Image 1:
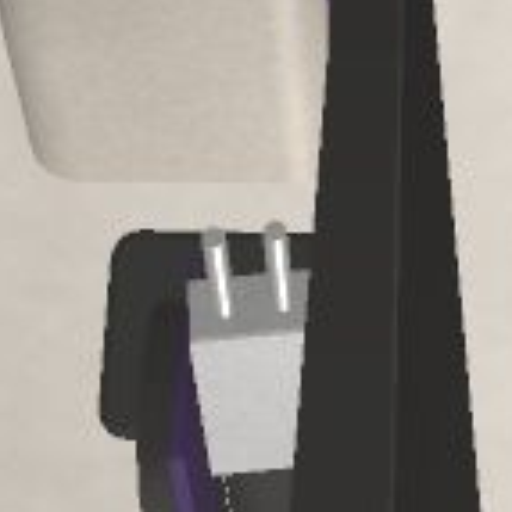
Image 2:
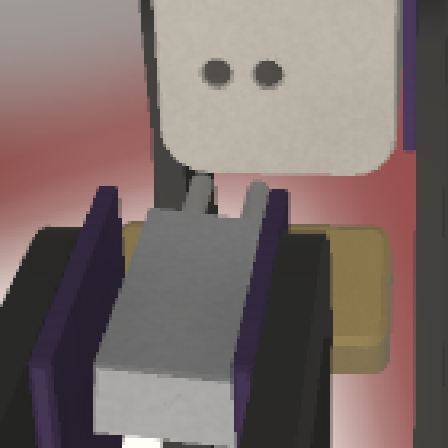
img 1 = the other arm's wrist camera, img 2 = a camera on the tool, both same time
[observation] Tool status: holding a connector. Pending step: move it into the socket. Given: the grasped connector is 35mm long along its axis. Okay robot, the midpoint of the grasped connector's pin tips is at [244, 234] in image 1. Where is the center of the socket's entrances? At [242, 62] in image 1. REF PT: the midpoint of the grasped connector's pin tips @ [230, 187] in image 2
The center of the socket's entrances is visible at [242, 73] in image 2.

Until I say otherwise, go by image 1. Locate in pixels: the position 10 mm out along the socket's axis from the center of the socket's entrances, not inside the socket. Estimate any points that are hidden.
[251, 139]
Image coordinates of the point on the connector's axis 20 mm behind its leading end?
[259, 358]
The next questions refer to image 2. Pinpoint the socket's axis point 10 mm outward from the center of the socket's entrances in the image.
[230, 115]
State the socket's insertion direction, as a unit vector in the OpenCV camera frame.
[-0.01, -0.47, 0.88]
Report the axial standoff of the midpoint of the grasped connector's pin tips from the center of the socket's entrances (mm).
19.4 mm
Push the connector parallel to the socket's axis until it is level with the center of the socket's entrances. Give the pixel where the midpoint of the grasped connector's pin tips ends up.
[253, 99]
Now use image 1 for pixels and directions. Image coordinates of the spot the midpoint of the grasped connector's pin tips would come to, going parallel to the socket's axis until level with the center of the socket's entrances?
[226, 92]
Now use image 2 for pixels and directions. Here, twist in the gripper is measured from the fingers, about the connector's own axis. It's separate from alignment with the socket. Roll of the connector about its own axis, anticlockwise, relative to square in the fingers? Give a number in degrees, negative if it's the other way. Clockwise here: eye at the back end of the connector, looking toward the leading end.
-6
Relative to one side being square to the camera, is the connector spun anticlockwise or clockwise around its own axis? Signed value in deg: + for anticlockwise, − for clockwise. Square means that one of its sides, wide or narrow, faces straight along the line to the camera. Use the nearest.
9
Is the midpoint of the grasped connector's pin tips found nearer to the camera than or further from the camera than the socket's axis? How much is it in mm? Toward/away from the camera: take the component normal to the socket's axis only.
Further, 2.4 mm
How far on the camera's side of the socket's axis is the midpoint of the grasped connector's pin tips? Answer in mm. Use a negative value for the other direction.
-2.4
